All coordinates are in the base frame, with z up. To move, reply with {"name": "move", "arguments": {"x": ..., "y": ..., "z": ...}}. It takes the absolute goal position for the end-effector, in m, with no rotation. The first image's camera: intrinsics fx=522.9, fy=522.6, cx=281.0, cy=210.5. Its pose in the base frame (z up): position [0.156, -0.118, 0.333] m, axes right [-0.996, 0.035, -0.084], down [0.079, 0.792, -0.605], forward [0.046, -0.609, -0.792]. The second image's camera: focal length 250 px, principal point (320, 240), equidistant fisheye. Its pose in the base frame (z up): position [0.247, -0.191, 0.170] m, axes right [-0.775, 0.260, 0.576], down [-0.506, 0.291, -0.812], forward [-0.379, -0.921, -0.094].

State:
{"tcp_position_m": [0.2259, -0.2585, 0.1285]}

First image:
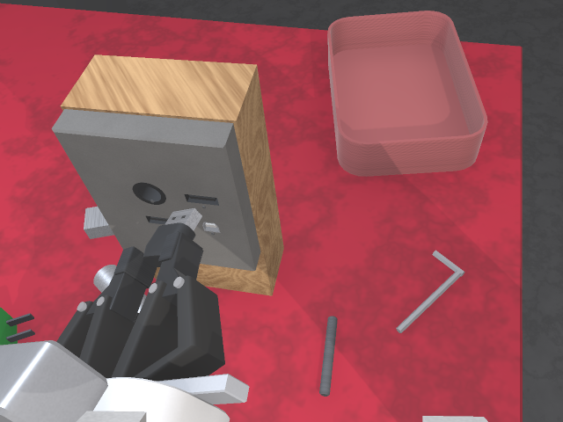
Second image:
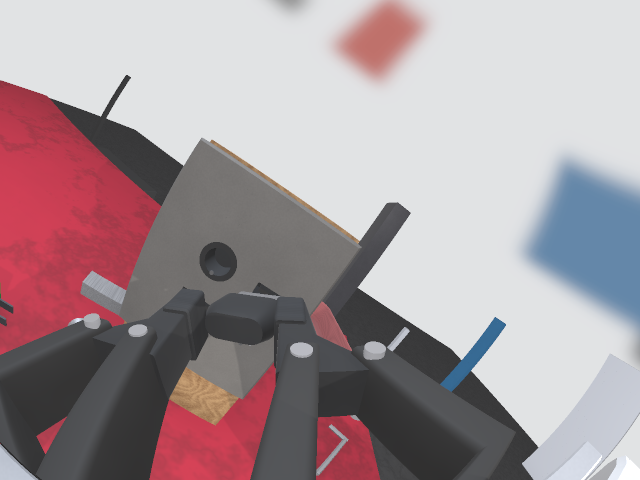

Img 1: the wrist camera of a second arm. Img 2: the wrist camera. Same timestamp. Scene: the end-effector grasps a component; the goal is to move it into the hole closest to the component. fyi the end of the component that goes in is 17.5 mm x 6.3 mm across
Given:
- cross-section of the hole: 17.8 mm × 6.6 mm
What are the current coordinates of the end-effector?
[0.2259, -0.2585, 0.1285]
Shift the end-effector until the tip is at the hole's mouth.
{"name": "move", "arguments": {"x": 0.2192, "y": -0.2672, "z": 0.1279}}
